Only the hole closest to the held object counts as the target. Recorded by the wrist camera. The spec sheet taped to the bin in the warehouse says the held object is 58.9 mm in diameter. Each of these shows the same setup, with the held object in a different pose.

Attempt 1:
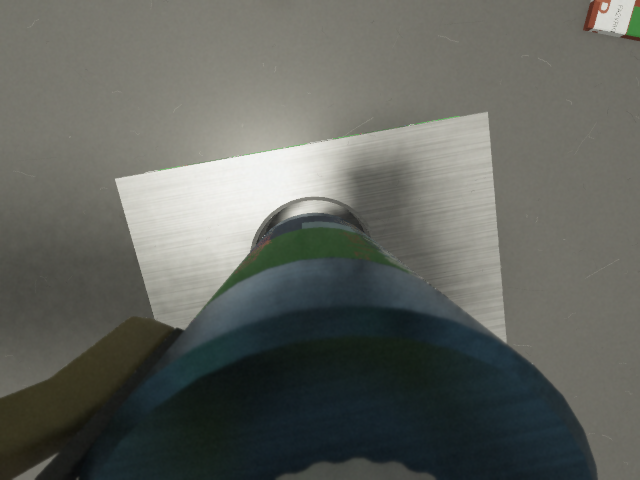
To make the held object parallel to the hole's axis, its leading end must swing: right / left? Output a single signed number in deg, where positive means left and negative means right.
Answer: -2

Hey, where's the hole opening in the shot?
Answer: [314, 262]

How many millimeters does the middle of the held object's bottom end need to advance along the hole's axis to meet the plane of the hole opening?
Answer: Hard to tell when looking along the axis: probably 26 to 43 mm. A side view would help.

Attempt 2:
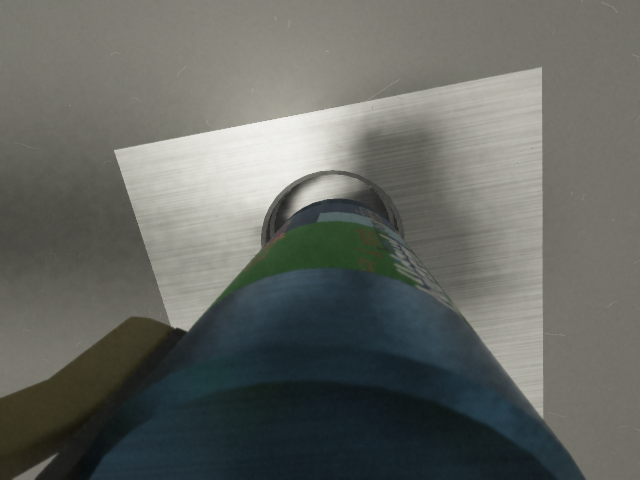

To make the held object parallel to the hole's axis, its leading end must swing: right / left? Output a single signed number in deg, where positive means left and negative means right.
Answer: +2

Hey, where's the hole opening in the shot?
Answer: [332, 243]

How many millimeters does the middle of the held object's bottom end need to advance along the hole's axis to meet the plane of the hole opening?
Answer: Hard to tell when looking along the axis: probably 14 to 29 mm. A side view would help.

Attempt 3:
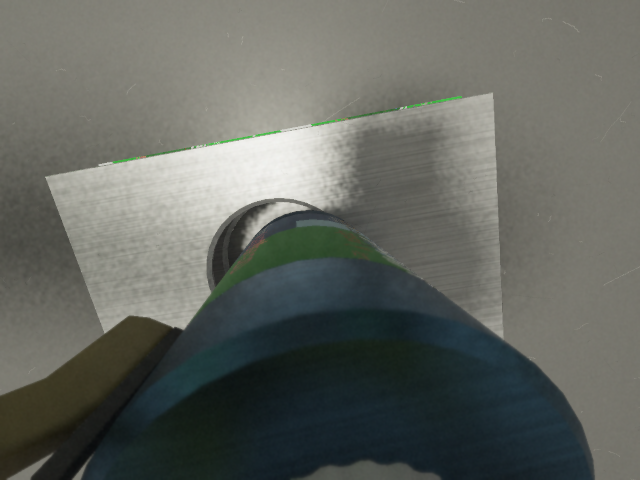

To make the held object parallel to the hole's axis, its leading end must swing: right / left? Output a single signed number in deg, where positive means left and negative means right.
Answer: -5

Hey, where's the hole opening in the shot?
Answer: [281, 273]

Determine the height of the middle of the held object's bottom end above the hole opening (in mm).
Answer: 6.3 mm
